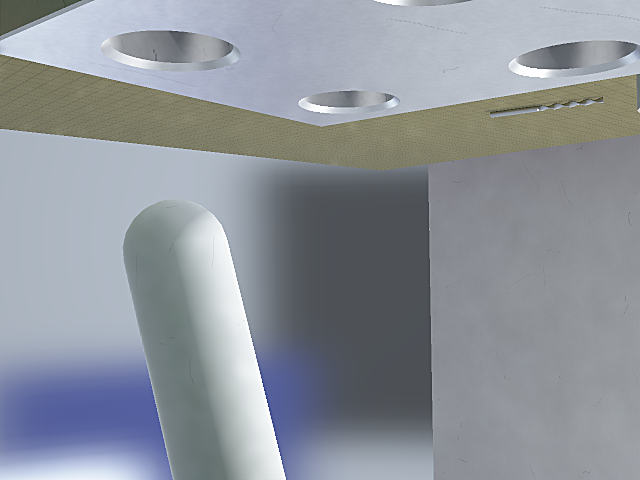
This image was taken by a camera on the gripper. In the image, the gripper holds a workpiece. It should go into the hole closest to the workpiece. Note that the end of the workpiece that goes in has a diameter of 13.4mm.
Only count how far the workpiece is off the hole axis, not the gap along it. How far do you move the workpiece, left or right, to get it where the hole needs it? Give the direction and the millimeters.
1.1 mm right

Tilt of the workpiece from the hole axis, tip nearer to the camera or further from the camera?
Further

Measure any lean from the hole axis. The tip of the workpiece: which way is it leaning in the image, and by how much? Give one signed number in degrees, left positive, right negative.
12°

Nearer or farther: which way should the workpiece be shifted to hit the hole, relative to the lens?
Farther

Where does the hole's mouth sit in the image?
(172, 53)

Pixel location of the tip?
(164, 202)

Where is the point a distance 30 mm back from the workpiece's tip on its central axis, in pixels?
(218, 431)

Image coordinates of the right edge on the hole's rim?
(233, 56)

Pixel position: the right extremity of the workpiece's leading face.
(174, 200)

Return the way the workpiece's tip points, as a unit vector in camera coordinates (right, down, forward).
[-0.25, -0.96, 0.11]

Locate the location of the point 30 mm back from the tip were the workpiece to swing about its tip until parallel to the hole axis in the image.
(166, 434)

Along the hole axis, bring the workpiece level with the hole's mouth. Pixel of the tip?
(163, 41)

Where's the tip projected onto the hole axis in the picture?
(173, 205)
